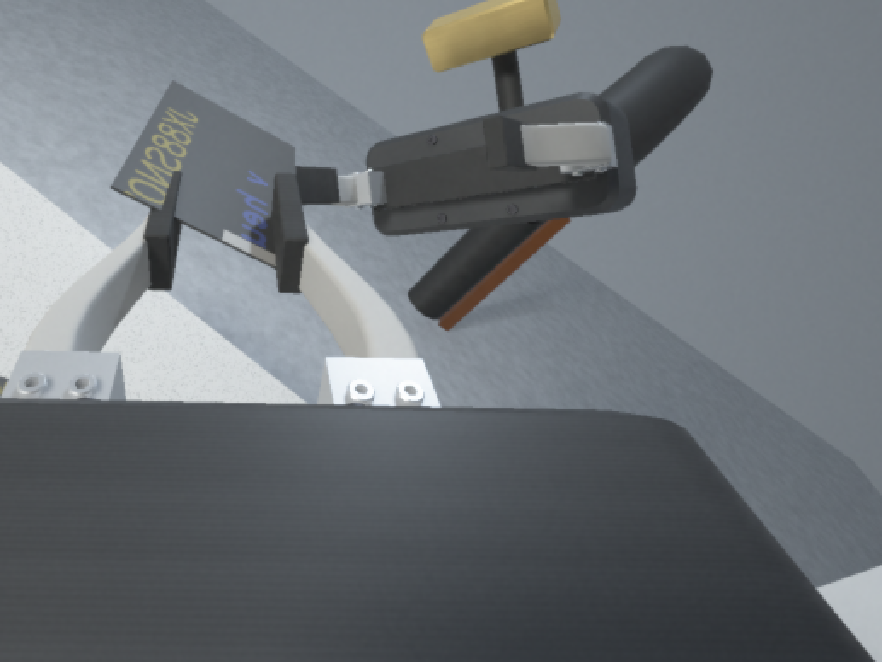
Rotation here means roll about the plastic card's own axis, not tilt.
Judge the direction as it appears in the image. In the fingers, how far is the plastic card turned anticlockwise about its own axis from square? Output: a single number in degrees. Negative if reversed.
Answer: -27
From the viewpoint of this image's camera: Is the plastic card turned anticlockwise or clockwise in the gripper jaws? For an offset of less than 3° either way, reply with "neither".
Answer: clockwise
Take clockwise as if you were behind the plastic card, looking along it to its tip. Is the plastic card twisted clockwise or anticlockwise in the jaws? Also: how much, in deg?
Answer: 27° clockwise
